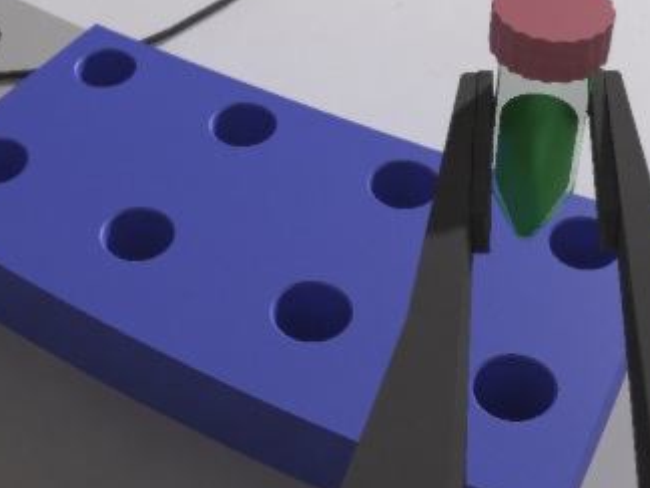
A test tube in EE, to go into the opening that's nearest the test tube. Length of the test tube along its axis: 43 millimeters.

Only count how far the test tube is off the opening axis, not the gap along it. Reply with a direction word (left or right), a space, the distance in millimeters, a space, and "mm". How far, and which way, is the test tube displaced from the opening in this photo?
left 1 mm
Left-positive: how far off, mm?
1 mm
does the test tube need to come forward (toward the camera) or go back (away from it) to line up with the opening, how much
forward, 9 mm
